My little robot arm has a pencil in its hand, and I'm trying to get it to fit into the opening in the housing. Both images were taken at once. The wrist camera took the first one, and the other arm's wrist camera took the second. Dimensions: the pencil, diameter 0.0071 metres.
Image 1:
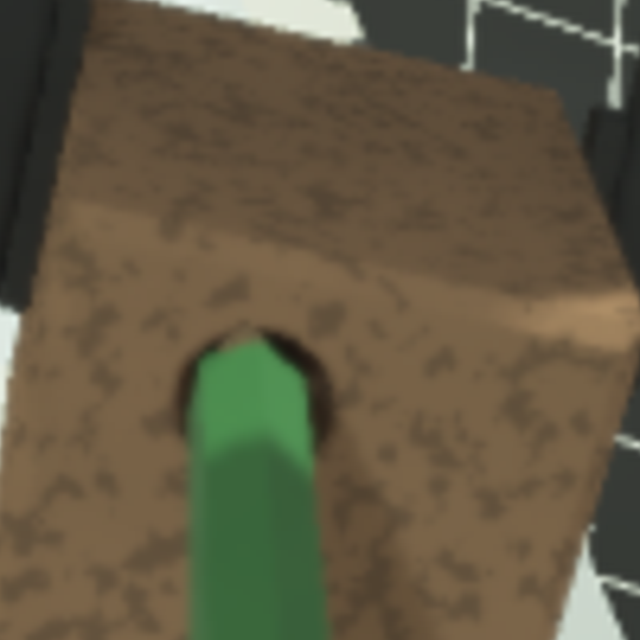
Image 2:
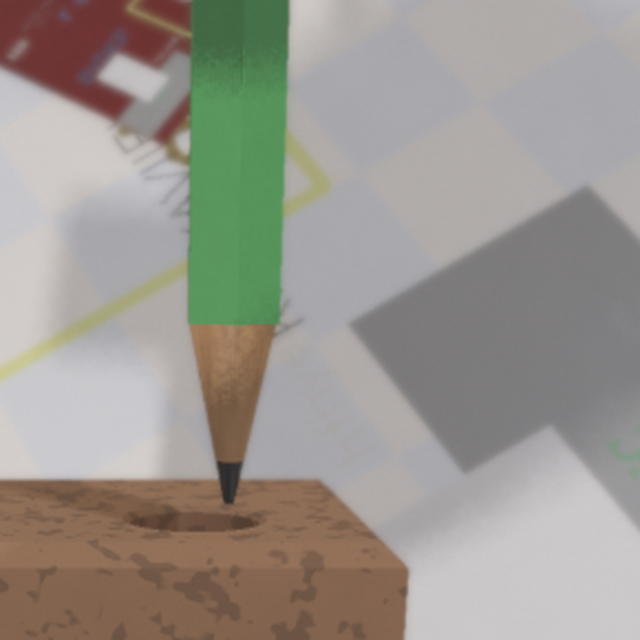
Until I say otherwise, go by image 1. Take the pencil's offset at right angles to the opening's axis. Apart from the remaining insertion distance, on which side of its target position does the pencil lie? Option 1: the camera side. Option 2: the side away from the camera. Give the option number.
1
